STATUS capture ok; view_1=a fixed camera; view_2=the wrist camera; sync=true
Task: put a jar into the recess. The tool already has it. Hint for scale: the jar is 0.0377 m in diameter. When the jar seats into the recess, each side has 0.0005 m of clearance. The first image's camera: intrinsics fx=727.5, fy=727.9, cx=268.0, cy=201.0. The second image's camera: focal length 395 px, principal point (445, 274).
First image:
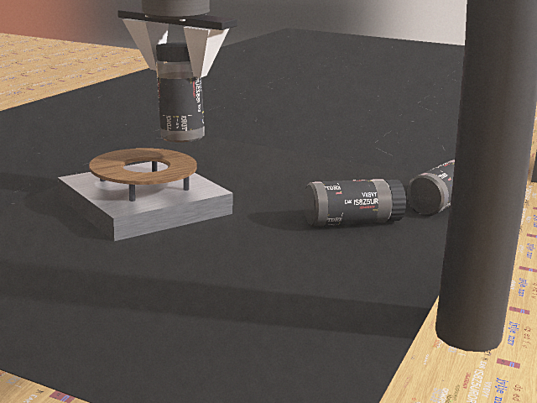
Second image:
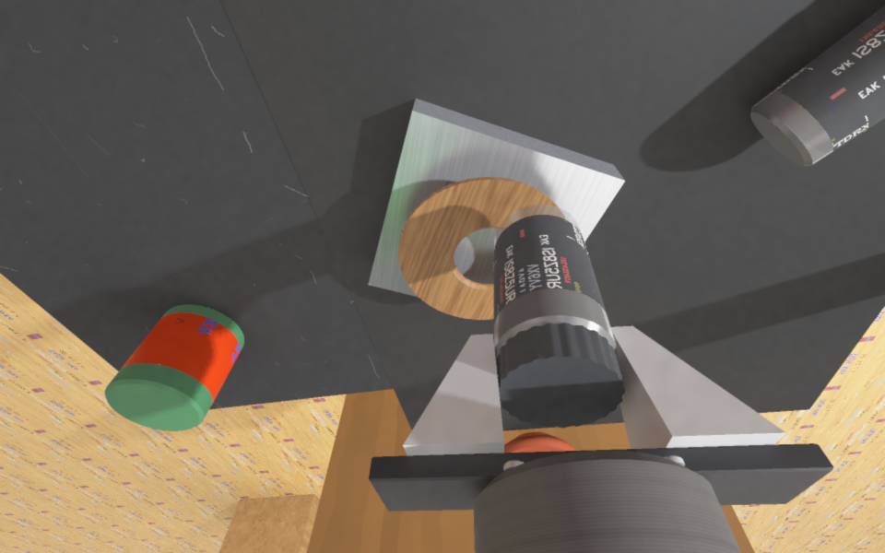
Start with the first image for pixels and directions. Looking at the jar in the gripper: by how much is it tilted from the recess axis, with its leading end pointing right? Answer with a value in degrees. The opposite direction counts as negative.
3
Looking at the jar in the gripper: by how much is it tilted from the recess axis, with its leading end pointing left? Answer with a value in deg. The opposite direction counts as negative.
-3
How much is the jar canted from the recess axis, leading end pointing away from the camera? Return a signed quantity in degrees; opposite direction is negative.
-3
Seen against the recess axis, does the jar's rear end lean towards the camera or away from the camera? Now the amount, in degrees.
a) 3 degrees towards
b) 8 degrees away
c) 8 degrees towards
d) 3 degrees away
d
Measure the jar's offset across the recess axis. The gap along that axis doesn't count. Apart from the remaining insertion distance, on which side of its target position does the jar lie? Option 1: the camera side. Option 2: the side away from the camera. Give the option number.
2
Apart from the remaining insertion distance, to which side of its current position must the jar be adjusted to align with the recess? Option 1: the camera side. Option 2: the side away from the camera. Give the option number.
1
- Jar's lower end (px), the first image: (182, 137)
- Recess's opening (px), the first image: (145, 164)
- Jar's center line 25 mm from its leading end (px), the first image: (181, 109)
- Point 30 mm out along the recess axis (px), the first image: (145, 130)
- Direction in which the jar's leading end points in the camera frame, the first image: [0.02, 0.95, 0.32]
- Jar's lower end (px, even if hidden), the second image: (536, 239)
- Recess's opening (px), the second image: (489, 260)
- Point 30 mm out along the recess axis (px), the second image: (493, 298)
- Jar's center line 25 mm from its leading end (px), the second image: (541, 275)
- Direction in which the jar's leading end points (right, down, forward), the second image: [0.09, -0.64, 0.77]
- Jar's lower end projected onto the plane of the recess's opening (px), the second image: (529, 214)
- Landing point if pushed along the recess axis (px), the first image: (182, 161)
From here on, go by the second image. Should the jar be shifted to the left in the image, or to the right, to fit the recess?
It should be shifted to the left.
